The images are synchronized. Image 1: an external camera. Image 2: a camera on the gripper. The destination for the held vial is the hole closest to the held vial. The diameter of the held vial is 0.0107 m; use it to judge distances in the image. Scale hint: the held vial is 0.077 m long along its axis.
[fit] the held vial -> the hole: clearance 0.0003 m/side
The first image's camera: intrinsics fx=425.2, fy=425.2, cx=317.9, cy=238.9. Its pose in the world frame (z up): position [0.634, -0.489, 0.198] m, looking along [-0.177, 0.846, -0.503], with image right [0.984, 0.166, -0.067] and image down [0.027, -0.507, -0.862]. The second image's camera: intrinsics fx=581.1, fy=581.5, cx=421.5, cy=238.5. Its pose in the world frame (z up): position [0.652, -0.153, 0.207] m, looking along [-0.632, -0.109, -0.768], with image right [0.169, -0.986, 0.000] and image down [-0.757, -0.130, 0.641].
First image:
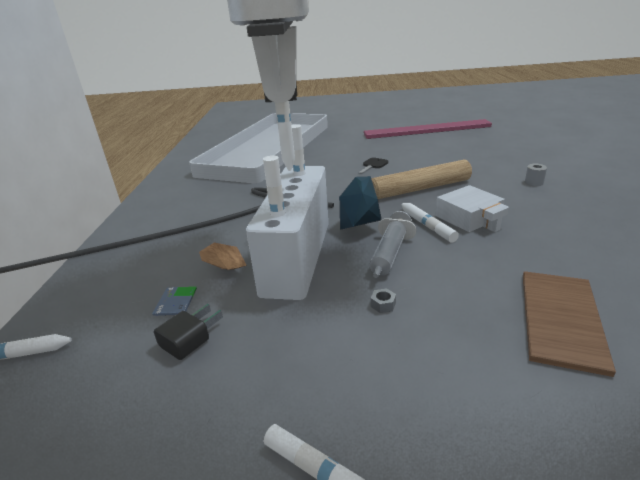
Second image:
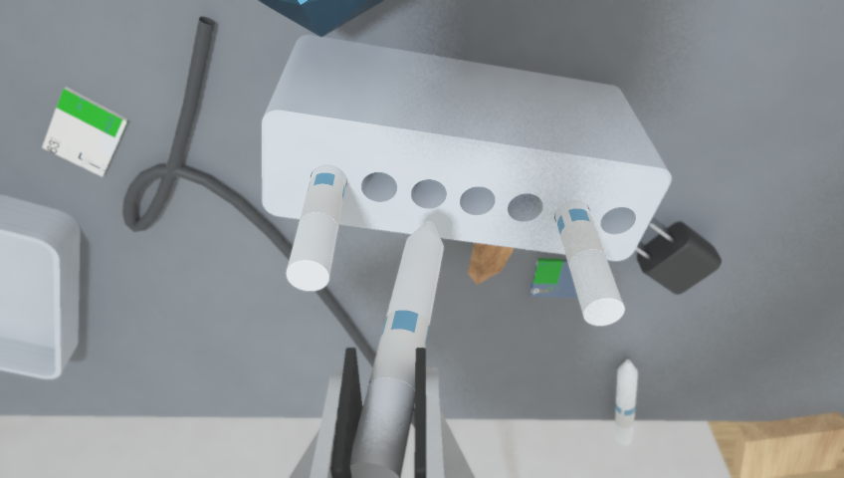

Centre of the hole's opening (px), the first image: (291, 187)
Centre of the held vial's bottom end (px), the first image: (289, 170)
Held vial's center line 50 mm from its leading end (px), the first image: (282, 106)
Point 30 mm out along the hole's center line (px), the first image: (287, 152)
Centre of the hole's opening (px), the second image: (428, 194)
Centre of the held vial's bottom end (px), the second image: (429, 224)
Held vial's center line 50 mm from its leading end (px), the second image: (398, 362)
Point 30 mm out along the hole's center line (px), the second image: (429, 258)
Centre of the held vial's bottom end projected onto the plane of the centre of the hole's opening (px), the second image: (428, 194)
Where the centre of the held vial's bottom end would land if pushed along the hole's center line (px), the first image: (291, 187)
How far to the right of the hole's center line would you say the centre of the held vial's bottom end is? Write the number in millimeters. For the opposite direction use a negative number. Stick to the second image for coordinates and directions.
+0.1
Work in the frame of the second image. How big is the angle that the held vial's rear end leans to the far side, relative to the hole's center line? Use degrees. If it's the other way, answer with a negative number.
+1.1
